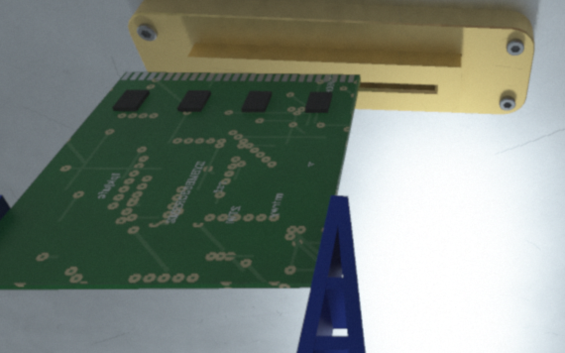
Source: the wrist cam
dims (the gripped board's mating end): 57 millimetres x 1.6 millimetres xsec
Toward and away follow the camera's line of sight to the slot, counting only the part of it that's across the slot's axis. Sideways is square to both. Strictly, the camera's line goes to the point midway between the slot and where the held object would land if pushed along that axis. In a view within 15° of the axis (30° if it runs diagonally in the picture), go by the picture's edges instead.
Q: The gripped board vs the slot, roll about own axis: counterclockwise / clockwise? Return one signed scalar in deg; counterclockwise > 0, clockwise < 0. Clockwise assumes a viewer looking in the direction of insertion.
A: 1
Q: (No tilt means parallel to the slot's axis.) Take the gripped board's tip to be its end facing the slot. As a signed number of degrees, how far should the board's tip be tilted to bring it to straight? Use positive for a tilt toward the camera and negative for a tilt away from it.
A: +9°
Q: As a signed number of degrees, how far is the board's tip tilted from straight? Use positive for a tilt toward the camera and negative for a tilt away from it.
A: -9°
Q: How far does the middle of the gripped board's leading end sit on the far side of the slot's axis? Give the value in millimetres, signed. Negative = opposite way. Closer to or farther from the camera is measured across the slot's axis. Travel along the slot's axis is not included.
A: -1
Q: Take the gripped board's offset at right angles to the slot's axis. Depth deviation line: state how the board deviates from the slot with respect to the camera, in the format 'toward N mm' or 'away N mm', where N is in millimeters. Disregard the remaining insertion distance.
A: toward 1 mm
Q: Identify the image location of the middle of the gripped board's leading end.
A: (245,75)
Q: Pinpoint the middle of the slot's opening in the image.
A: (329,85)
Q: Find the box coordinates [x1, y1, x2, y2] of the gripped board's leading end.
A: [129, 71, 357, 79]
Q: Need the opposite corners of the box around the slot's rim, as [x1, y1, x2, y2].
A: [222, 78, 433, 92]
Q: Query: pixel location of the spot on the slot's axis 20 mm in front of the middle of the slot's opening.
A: (315,138)
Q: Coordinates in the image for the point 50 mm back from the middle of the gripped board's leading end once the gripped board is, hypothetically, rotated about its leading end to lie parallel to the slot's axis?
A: (174,244)
